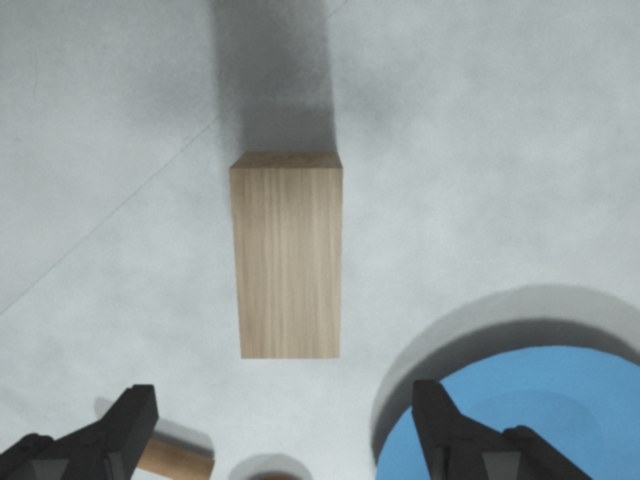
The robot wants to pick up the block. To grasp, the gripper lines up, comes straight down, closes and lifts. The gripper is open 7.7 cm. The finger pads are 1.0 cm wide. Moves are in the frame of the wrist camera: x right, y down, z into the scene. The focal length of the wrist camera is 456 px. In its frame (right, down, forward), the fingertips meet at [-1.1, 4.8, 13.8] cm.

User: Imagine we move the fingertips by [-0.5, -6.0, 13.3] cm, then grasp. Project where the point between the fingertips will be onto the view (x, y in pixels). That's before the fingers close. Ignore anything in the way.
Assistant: [292, 220]

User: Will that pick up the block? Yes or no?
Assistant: Yes

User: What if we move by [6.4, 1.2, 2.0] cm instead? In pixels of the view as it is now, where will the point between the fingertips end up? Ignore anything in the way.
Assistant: [475, 414]

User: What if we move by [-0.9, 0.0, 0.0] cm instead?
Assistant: [254, 399]
